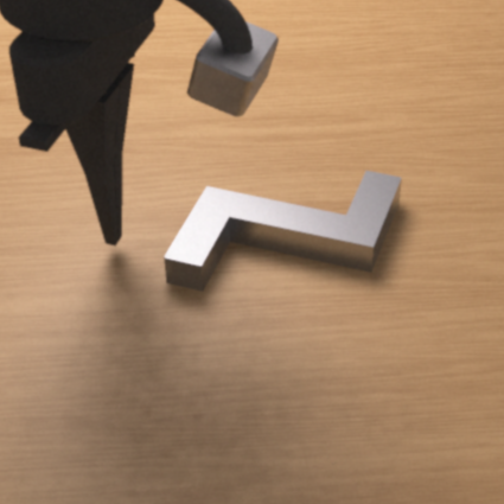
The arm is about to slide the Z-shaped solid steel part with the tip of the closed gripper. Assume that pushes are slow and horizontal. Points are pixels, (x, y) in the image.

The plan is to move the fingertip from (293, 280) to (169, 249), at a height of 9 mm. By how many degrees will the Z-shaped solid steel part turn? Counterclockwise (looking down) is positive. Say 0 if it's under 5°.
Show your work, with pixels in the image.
In the image, it goes mostly left.
The center of mass is at (287, 228).
The push's line passes below the center of mass.
Pushing left, below the center of mass, turns it clockwise.
Answer: -14
